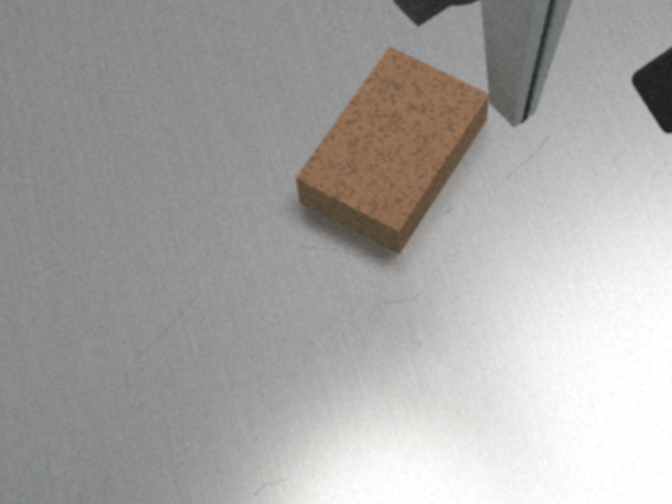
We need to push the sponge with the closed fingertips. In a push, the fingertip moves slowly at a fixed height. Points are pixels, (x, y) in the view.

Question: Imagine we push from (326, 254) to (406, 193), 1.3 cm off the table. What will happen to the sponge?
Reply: It slides, and turns counterclockwise by about 15° (seen from above).
